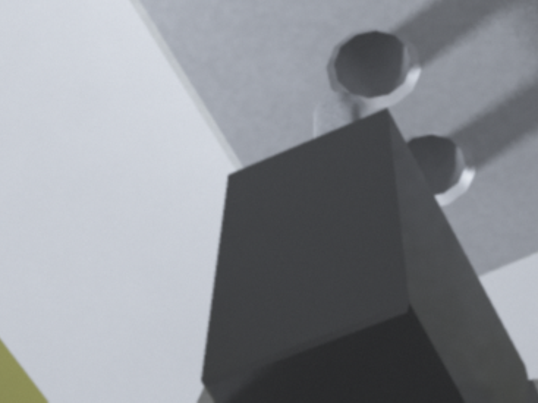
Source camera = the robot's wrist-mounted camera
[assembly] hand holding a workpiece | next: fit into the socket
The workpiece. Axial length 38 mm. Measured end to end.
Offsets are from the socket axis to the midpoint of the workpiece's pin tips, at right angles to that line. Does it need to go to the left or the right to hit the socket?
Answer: right
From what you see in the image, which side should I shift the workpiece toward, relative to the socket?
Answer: The right
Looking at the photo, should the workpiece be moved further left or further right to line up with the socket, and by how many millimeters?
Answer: Further right, 3.7 mm
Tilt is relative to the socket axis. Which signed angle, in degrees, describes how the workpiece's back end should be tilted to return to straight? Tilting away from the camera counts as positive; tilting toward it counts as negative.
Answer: +4°
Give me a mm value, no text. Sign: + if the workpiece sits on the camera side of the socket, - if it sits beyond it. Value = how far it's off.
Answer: -1.6
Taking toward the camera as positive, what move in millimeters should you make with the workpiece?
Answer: 1.6 mm
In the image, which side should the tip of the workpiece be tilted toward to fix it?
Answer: Left
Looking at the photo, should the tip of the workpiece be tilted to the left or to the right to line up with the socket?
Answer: To the left.
